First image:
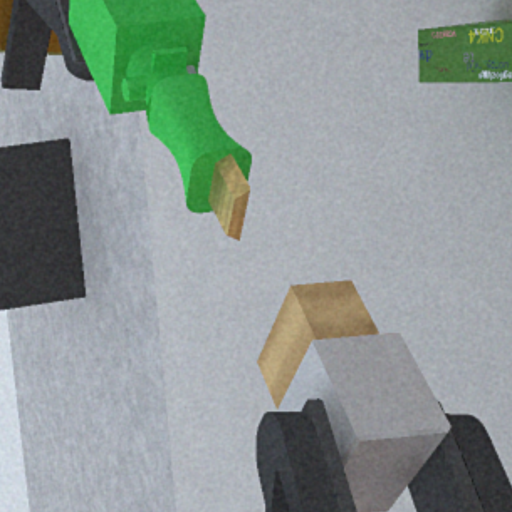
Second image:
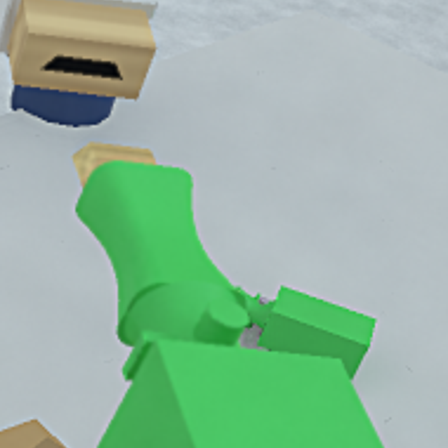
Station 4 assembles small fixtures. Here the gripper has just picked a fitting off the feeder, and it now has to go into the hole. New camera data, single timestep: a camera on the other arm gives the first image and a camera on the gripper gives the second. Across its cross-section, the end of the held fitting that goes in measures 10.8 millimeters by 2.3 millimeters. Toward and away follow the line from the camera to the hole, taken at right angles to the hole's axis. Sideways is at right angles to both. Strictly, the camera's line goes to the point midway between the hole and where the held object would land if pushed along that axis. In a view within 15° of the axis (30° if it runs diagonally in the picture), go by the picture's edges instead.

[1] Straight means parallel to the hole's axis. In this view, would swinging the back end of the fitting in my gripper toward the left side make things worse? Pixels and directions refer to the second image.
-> No

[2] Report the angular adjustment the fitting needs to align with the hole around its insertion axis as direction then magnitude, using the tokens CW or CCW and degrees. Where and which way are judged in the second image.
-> CCW 3.5

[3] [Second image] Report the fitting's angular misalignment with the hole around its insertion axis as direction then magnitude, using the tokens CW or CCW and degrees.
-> CW 3.5

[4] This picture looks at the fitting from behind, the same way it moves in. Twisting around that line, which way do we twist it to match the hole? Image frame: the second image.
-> Counterclockwise.

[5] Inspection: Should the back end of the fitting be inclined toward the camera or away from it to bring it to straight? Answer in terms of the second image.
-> The back end should be inclined 2.1° toward the camera.

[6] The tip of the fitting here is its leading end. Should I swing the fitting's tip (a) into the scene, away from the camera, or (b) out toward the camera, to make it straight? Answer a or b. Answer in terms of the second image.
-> a

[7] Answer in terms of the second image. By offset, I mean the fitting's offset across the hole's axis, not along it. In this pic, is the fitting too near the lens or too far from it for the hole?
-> Too near

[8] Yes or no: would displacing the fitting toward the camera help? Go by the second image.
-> No

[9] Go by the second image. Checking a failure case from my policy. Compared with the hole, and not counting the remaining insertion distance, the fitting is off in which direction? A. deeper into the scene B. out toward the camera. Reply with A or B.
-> B

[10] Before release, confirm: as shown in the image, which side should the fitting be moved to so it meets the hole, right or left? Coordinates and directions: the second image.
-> Left

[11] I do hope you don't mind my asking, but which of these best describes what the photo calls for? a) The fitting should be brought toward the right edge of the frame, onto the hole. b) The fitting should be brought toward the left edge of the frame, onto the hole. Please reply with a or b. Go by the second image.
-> b

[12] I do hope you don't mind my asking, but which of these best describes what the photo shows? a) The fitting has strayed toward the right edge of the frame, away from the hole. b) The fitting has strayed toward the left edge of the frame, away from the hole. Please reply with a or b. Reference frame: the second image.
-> a
